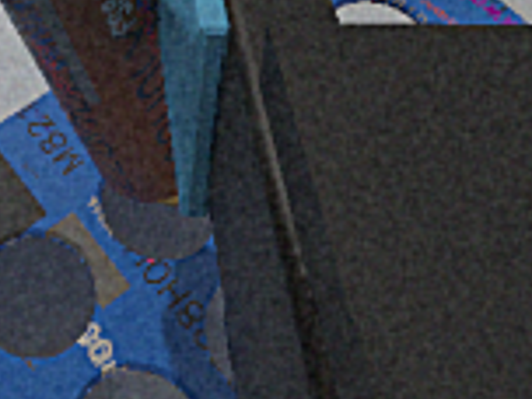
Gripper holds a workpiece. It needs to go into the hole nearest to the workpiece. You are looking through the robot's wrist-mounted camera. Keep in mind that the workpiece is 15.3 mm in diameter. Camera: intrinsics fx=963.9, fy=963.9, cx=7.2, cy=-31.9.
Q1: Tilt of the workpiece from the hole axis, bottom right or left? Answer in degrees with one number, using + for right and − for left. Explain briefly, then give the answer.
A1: Bottom at (175, 203)
50 mm back along its center line: (100, 37)
If it were straight, that would be at (219, 30)
The difference has a component of 114.4 px left
At about 9.26 px/mm, that's 114.4 / 9.26 = 12.4 mm
Its back end leans asin(12.4 / 50) = 14° that way, so its bottom points right
=> 14
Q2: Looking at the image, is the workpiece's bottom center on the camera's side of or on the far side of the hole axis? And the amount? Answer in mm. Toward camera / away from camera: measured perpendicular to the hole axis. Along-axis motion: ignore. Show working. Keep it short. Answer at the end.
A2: Bottom at (175, 203), hole at (160, 201)
Gap along the axis ≈ 1.9 mm
Pushed straight in, it lands at (174, 207)
Its miss has a component of 2.5 px towards the camera
Scale that way ≈ 6.18 px/mm
Offset = 2.5 / 6.18 = 0.4 mm
=> camera's side, 0.4 mm
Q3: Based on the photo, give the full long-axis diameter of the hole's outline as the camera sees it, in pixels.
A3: 121 px
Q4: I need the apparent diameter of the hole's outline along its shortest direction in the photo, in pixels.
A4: 110 px
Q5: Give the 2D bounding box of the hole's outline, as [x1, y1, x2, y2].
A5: [101, 146, 219, 259]
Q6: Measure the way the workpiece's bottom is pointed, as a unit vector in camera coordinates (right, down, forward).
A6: [0.30, 0.56, 0.78]
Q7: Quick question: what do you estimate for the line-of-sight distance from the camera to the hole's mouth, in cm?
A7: 15.4 cm
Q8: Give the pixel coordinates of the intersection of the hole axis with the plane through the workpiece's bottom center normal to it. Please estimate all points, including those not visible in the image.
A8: (161, 196)
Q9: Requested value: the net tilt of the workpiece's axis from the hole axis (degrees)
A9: 15 degrees
